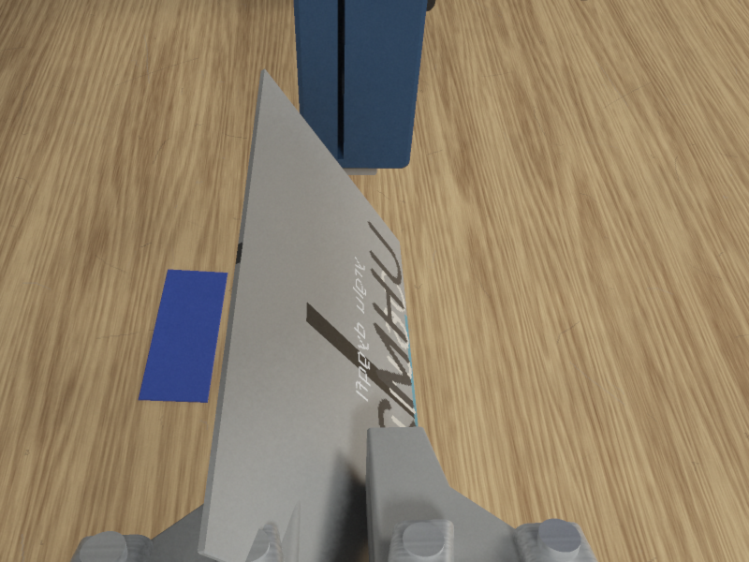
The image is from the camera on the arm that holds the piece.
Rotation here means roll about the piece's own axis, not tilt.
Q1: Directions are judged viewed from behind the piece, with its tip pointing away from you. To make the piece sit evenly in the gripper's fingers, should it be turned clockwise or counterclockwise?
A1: clockwise
